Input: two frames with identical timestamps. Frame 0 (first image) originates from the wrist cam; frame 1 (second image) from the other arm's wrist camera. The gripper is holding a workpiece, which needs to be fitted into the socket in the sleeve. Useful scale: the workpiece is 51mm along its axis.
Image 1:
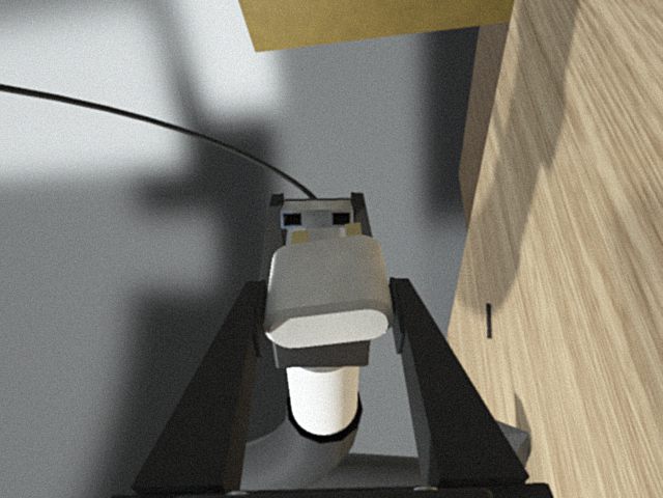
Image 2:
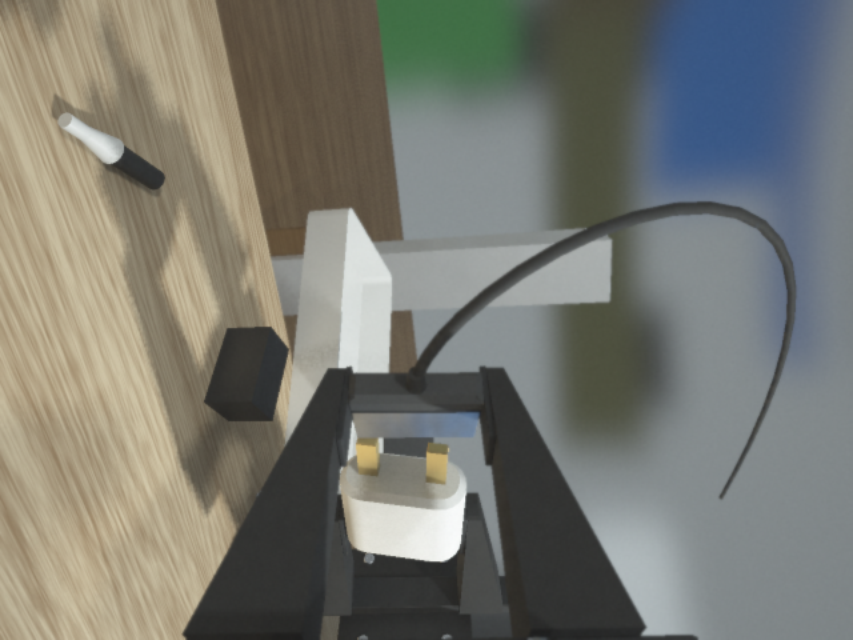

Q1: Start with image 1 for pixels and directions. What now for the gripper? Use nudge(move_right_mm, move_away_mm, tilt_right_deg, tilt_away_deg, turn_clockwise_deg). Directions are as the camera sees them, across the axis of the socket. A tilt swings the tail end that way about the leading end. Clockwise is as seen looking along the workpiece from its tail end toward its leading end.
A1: nudge(-4.4, -0.2, -1, -20, 9)
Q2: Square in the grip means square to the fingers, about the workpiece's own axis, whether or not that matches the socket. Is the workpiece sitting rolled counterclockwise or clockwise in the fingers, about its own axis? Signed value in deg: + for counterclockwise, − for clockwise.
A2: 9
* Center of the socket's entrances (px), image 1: (316, 219)
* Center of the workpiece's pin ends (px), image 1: (326, 230)
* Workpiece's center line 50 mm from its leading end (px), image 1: (328, 326)
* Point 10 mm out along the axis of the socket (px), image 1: (316, 225)
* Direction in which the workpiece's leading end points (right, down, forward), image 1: [-0.02, -0.65, 0.76]
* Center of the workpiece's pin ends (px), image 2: (402, 443)
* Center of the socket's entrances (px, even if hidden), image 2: (416, 423)
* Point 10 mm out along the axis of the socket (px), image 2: (416, 435)
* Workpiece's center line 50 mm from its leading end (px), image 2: (404, 532)
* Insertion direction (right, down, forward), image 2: [0.02, -0.56, -0.83]
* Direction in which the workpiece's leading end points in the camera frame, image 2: [0.01, -0.80, -0.60]
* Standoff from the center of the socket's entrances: 15.2 mm
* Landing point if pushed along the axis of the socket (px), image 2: (400, 424)
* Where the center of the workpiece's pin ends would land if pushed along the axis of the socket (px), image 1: (326, 219)
